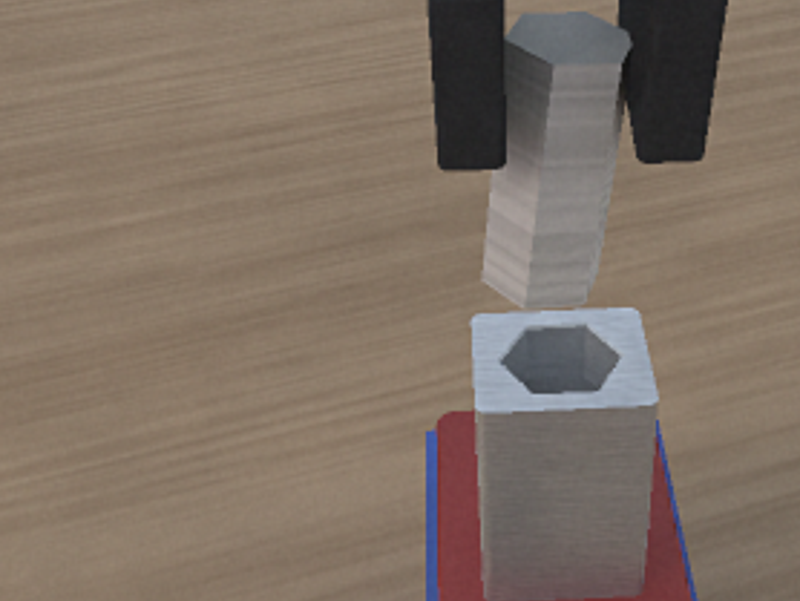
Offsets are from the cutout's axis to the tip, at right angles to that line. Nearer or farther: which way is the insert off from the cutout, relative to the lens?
Nearer
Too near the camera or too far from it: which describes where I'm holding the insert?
Too near the camera.
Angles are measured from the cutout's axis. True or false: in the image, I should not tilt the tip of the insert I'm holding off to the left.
True
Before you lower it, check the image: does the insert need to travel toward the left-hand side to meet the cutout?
No
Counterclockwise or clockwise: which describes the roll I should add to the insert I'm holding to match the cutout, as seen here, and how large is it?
Clockwise, 11°.
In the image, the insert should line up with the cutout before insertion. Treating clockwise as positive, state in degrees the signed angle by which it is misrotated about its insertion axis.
-11°
